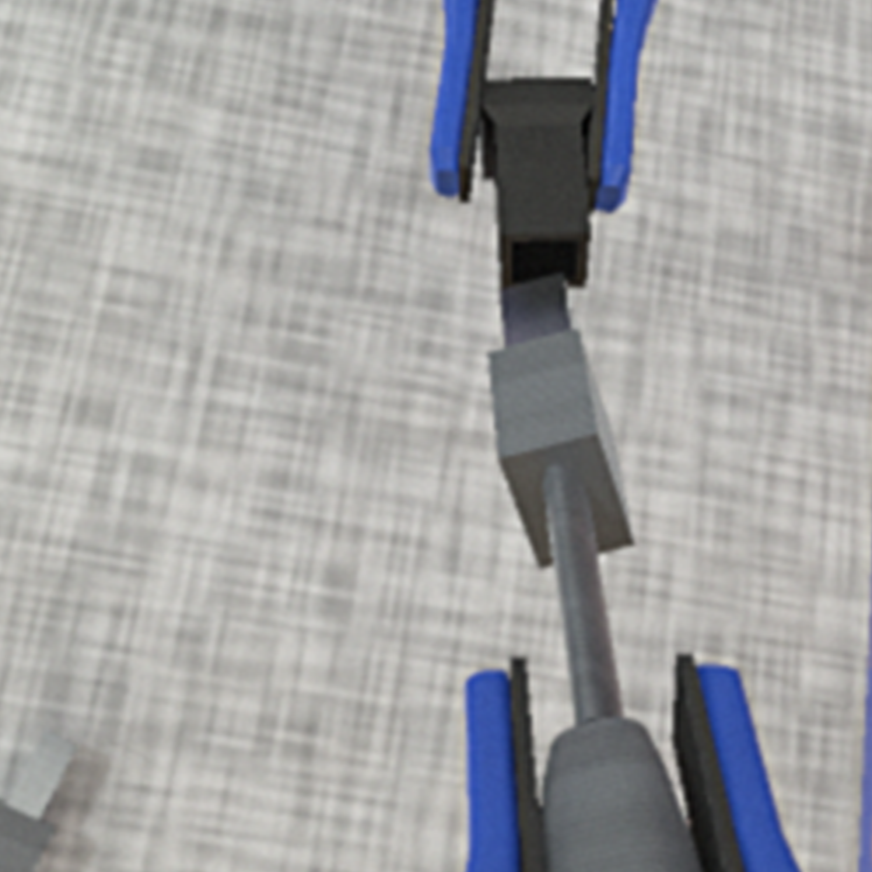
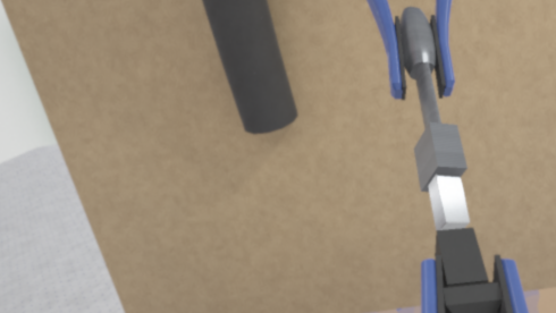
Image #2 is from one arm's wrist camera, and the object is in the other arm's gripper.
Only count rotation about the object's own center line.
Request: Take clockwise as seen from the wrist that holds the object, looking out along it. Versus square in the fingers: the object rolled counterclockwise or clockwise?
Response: counterclockwise

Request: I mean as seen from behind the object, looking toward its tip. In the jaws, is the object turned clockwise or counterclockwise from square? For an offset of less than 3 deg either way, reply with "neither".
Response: counterclockwise
